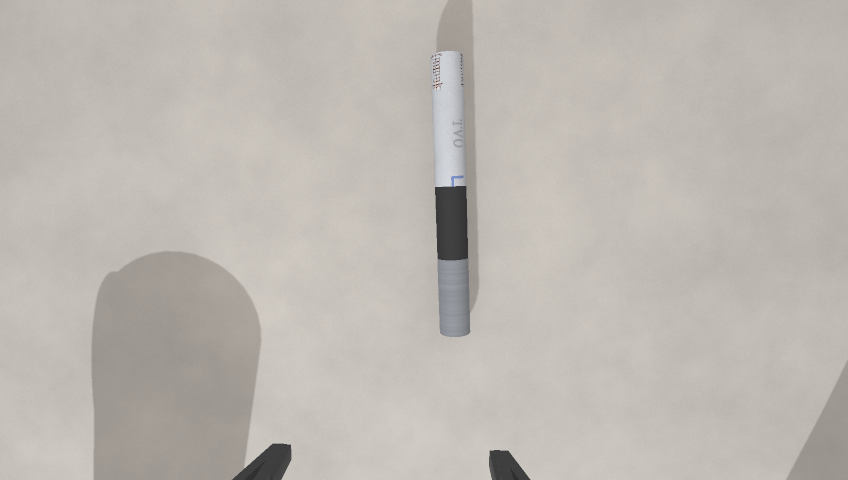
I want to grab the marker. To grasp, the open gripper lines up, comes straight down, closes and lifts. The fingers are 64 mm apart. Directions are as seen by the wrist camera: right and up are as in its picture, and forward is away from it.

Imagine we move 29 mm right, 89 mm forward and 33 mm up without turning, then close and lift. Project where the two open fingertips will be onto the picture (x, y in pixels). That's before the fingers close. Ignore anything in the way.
[397, 307] and [517, 310]

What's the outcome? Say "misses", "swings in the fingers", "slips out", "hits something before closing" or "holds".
holds

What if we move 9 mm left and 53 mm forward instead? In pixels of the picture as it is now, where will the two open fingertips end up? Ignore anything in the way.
[309, 392] and [451, 396]
